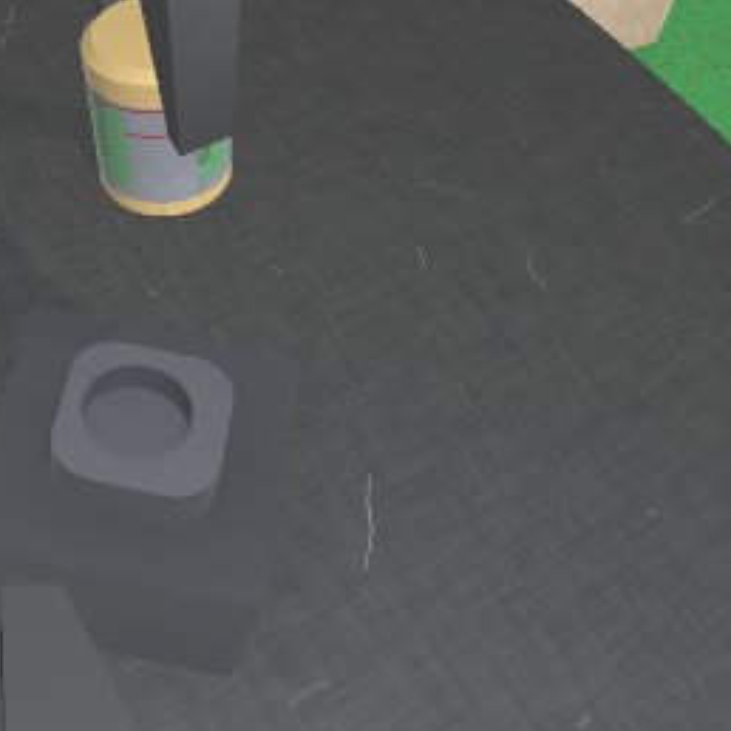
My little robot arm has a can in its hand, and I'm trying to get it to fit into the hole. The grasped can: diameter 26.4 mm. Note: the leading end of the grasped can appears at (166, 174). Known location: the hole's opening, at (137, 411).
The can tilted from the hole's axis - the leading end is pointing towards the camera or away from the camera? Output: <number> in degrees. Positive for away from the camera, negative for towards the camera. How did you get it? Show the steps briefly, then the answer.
Leading end at (166, 174)
20 mm back along its center line: (159, 99)
If it were straight, that would be at (175, 98)
The difference has a component of 2.1 px towards the camera
At about 3.35 px/mm, that's 2.1 / 3.35 = 0.6 mm
Its tail end leans asin(0.6 / 20) = 2° that way, so its leading end points away from the camera
Answer: 2

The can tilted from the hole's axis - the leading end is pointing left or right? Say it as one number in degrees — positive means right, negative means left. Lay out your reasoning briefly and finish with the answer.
Leading end at (166, 174)
20 mm back along its center line: (159, 99)
If it were straight, that would be at (175, 98)
The difference has a component of 15.6 px left
At about 5.3 px/mm, that's 15.6 / 5.3 = 2.9 mm
Its tail end leans asin(2.9 / 20) = 8° that way, so its leading end points right
Answer: 8

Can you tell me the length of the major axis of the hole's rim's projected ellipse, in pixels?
113 px

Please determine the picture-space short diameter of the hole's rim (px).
93 px

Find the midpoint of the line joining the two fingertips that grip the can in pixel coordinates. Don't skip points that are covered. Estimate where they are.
(166, 88)

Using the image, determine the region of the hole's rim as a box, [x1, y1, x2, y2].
[80, 365, 193, 459]

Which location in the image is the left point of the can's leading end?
(111, 173)

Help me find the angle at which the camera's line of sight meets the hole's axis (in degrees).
34 deg

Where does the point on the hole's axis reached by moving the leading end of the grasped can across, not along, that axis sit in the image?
(167, 177)

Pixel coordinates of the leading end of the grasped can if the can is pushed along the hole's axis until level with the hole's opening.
(136, 408)
